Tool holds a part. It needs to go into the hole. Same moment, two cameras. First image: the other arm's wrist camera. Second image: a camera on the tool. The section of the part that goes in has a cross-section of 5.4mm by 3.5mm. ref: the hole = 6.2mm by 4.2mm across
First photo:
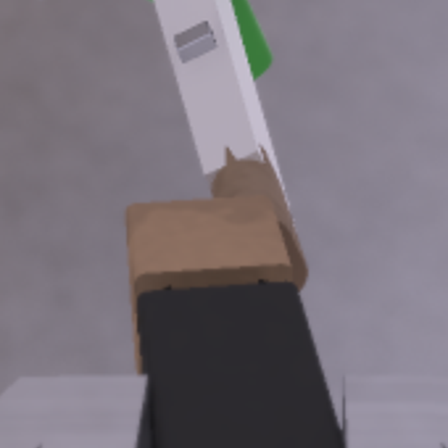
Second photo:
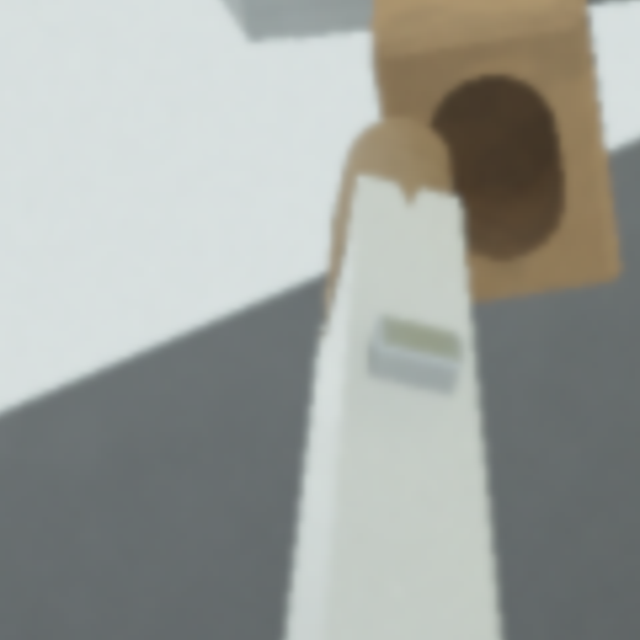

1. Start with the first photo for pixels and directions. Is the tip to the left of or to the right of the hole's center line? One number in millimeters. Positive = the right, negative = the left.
3.5
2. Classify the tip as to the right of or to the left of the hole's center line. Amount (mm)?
3.5 mm right
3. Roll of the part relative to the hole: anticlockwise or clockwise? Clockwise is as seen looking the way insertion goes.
clockwise
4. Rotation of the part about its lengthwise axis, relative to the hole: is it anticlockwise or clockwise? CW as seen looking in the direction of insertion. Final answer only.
clockwise
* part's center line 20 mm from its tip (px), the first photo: (221, 102)
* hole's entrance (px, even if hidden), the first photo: (201, 279)
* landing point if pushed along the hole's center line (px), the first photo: (271, 273)
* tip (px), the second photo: (390, 197)
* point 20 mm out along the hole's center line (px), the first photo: (168, 118)
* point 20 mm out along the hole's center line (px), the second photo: (507, 426)
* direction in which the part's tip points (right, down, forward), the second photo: [0.00, -0.59, 0.81]
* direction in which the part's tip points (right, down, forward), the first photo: [0.15, 0.61, -0.78]
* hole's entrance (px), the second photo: (497, 168)
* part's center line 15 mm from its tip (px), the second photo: (386, 380)
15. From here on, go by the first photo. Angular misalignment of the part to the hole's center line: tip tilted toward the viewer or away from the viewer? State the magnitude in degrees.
0.8 degrees away
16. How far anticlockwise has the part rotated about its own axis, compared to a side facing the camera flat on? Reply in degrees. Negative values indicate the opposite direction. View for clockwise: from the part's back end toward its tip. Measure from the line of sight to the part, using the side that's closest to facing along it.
-9.0
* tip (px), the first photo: (267, 261)
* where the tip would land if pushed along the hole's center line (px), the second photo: (391, 183)
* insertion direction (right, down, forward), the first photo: [0.14, 0.60, -0.79]
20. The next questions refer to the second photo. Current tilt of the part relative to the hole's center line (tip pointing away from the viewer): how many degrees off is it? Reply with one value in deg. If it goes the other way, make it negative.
0.8
